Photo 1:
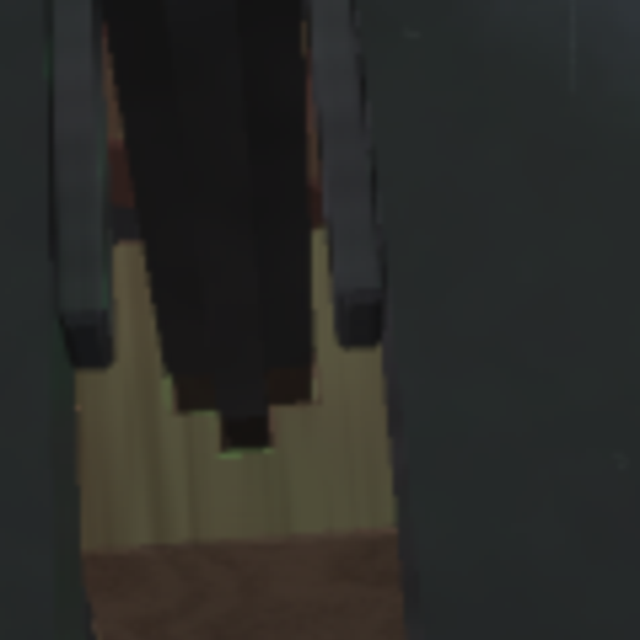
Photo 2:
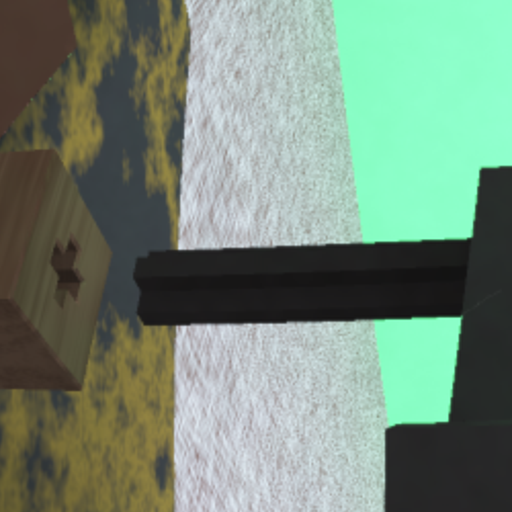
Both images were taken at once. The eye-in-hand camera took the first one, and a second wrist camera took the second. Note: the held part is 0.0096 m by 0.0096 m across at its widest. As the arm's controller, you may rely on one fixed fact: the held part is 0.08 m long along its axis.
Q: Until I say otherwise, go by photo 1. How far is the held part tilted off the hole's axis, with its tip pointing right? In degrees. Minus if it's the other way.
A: 0

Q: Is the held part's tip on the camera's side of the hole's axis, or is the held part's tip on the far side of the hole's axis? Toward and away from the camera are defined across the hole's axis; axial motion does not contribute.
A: Camera's side

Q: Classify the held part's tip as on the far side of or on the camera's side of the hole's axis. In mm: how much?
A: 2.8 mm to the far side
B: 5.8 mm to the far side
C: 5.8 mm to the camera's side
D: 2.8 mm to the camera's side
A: D

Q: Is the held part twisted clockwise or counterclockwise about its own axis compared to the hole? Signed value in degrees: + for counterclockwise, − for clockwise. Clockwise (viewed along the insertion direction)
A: 0
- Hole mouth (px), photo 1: [242, 383]
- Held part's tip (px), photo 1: [238, 349]
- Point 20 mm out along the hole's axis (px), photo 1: [230, 259]
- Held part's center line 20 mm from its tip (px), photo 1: [224, 209]
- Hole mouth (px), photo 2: [68, 272]
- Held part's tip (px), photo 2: [146, 287]
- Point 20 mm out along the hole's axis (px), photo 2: [206, 268]
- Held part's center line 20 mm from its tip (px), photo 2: [295, 283]
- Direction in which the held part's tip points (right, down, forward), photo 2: [-1.00, 0.05, 0.05]
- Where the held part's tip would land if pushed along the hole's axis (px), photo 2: [64, 289]
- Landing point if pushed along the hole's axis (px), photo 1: [244, 419]
